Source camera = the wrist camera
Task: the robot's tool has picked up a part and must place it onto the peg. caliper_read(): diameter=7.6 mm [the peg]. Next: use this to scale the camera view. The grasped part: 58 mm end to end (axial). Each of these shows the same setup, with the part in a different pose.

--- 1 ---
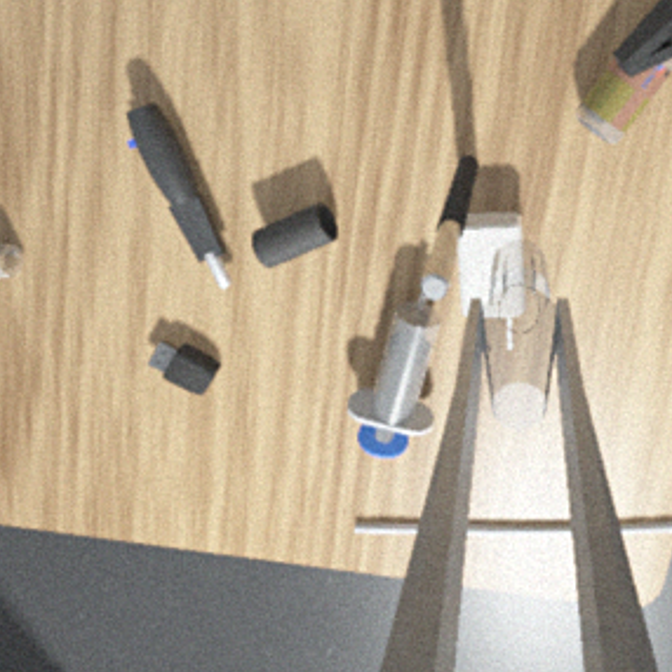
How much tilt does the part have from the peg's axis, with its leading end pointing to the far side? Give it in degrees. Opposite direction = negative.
0
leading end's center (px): [519, 264]
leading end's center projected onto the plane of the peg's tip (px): [519, 263]

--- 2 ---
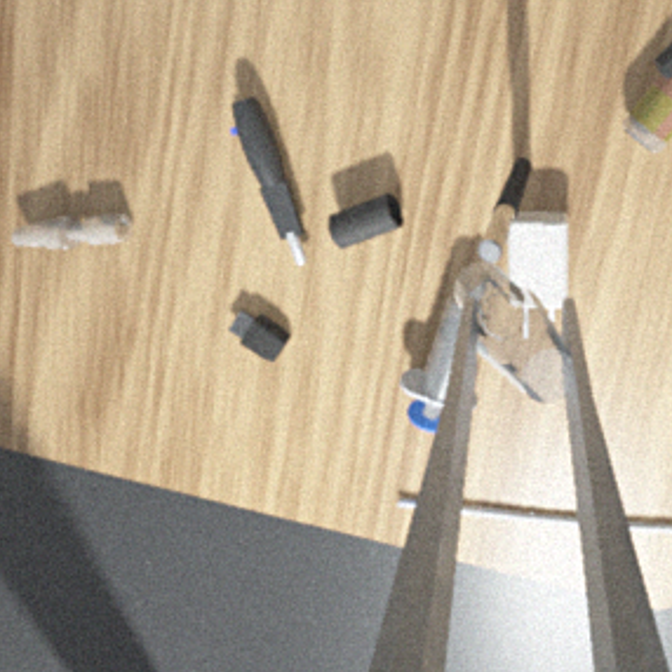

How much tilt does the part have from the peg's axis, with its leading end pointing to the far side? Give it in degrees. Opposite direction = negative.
15
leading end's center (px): [481, 288]
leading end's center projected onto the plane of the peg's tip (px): [497, 246]

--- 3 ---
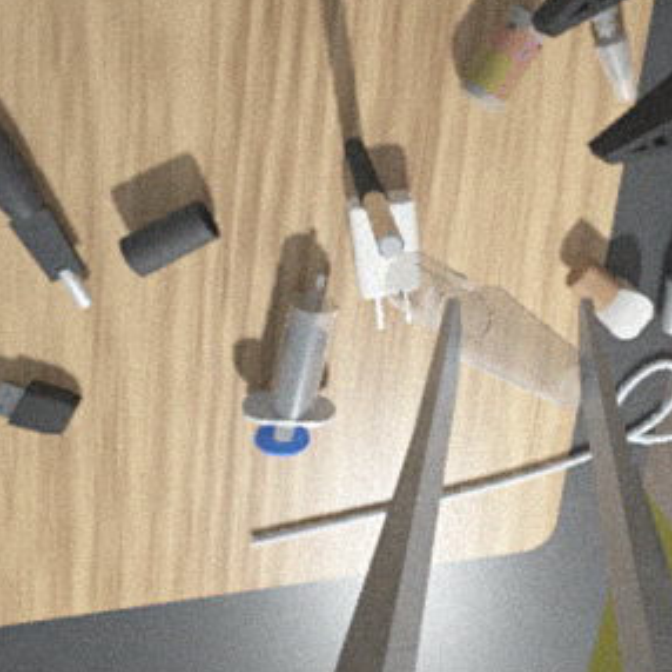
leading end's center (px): [409, 278]
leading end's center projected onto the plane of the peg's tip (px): [397, 248]

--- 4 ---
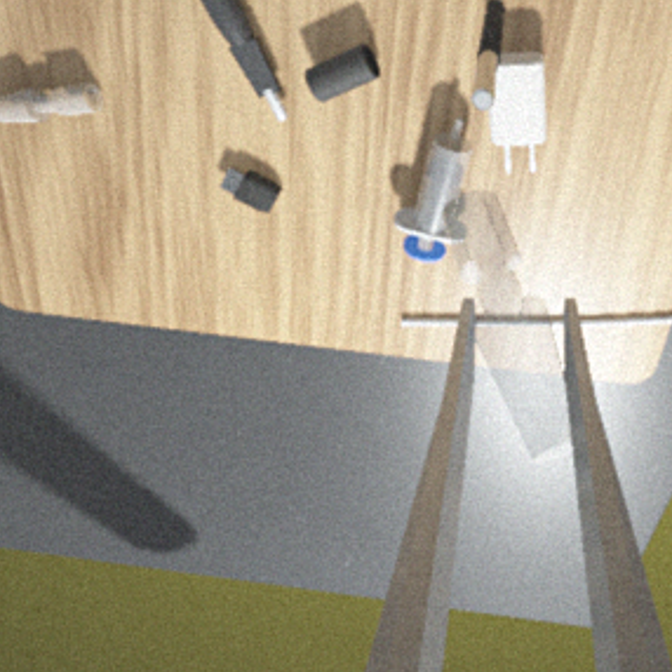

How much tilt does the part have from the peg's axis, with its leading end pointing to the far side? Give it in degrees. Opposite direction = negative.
-22
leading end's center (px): [470, 207]
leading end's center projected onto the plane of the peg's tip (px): [482, 111]

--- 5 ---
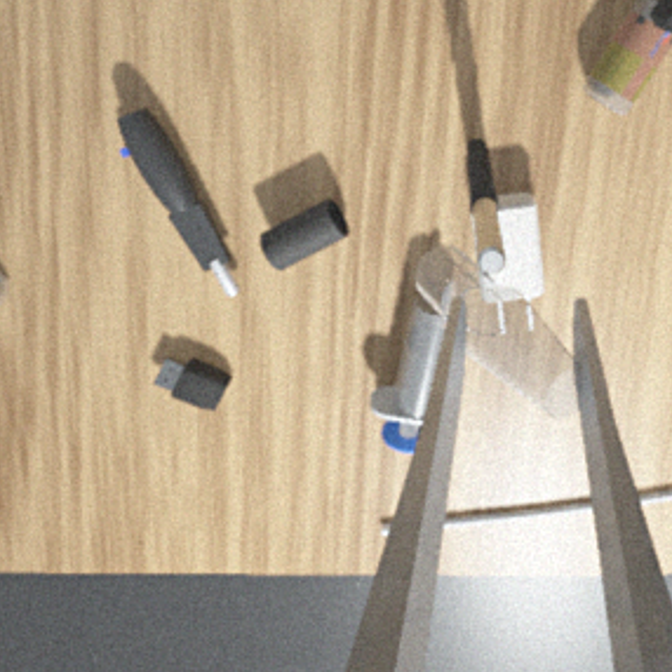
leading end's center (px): [441, 271]
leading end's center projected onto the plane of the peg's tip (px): [441, 266]

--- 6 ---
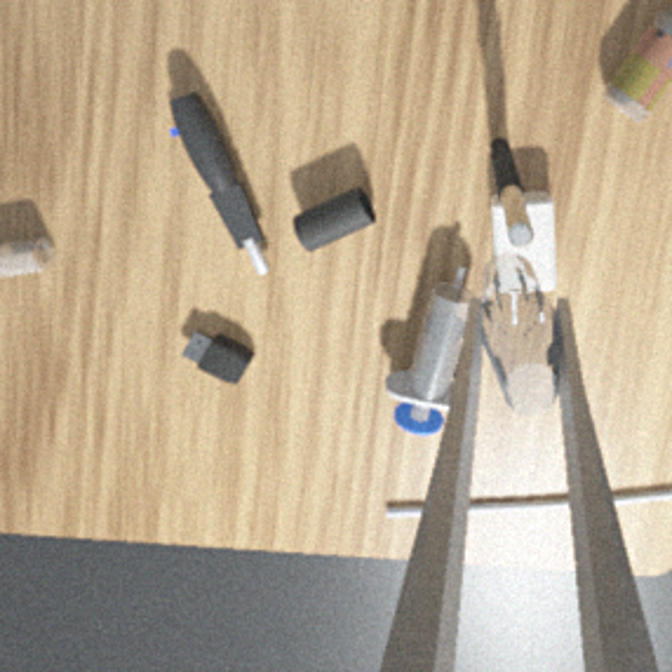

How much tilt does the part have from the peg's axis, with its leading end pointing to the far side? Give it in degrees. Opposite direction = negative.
5
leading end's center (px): [508, 278]
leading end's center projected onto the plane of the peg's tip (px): [504, 252]

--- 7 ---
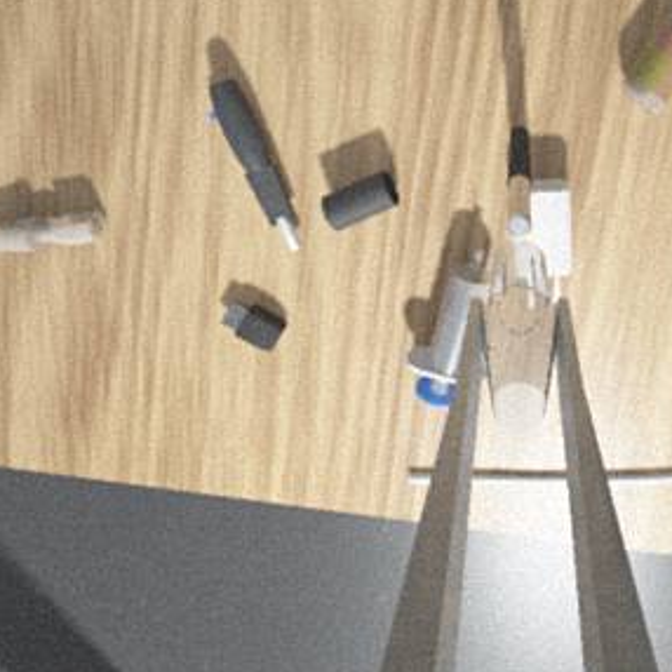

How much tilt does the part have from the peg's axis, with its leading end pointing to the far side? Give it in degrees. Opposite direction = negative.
0
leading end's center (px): [519, 264]
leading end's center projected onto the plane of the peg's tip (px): [519, 226]
